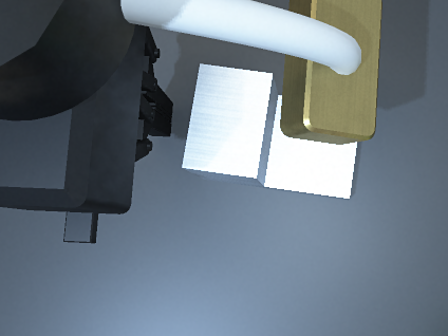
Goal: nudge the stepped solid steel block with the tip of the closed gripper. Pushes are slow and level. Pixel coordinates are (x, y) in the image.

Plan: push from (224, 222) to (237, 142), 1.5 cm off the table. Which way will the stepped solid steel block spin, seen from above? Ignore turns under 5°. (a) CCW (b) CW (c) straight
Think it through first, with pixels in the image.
In the image, it goes mostly up.
The center of mass is at (252, 134).
The push's line passes left of the center of mass.
Pushing up, left of the center of mass, turns it clockwise.
Answer: b
